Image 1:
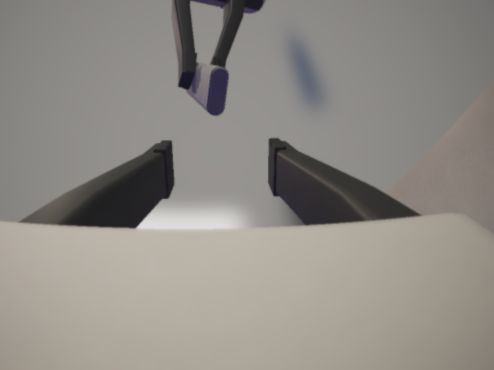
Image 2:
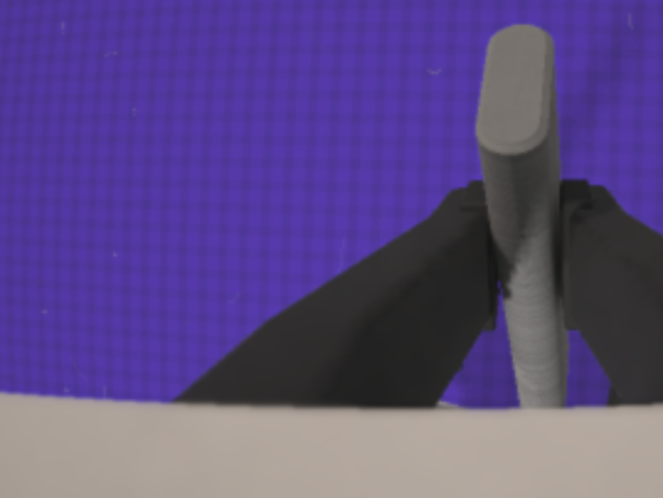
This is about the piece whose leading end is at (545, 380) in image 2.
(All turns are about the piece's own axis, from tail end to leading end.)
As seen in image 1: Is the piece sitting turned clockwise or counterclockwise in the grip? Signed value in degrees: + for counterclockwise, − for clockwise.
5
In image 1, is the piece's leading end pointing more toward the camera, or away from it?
toward
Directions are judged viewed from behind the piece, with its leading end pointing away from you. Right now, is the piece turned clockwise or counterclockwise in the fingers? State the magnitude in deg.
clockwise, 5°
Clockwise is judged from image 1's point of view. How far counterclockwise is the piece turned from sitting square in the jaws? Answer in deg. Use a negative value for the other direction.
5
